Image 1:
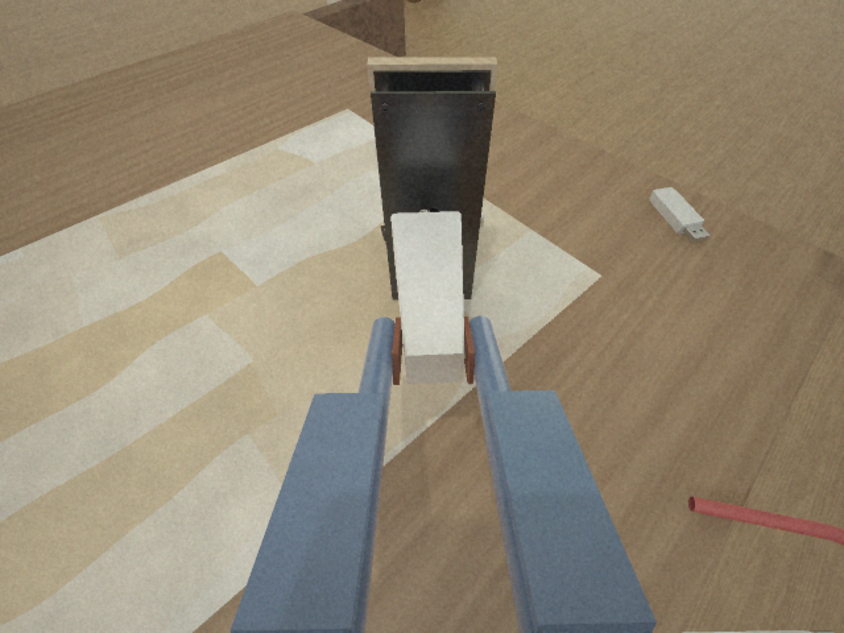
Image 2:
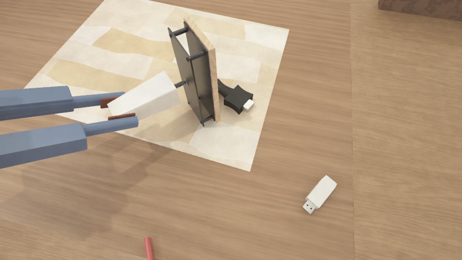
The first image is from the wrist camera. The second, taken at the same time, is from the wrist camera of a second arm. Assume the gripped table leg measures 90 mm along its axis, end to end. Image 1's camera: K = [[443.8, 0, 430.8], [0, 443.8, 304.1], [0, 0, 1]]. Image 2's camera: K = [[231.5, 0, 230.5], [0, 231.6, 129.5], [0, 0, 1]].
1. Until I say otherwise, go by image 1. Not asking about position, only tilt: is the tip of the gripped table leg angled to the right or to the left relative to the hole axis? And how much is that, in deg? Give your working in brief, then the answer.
Tip at [424, 213]
50 mm back along its center line: [429, 289]
If it were straight, that would be at [425, 289]
The difference has a component of 4.0 px to the right
At about 2.29 px/mm, that's 4.0 / 2.29 = 1.7 mm
Its tail end leans asin(1.7 / 50) = 2° that way, so its tip points to the left
Final answer: 2° left
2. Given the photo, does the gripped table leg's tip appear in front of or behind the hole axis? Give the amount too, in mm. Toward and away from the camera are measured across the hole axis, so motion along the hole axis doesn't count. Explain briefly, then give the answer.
Image 1: tip at [424, 213], hole at [432, 213]
Image 2: tip at [186, 81], hole at [187, 83]
Let g be the gap along the axis, d the offset away from image 1's camera, and s the offset to the right in image 1
s ≈ -4.2 mm
In image 1 it looks -0.1 mm out along the axis: 0.65 g + 0.76 d + 0.01 s = -0.1
In image 2 it looks 0.7 mm out along the axis: 0.98 g + 0.14 d - 0.11 s = 0.7
Solving: g = 0.3 mm, d = -0.3 mm
Final answer: 0.3 mm in front
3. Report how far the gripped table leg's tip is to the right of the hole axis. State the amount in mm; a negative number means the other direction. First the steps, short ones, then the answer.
Tip at [424, 213], hole at [432, 213]
Gap along the axis ≈ 0.2 mm
Pushed straight in, it lands at [424, 213]
Its miss has a component of 8.2 px to the left
Scale that way ≈ 1.98 px/mm
Offset = 8.2 / 1.98 = 4.1 mm
Final answer: -4.1
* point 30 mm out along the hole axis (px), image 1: [434, 256]
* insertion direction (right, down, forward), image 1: [-0.02, -0.79, 0.61]
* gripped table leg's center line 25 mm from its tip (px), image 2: [167, 90]
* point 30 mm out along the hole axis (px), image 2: [164, 94]
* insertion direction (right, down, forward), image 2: [0.85, -0.46, 0.25]
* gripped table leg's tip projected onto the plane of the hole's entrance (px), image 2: [186, 81]
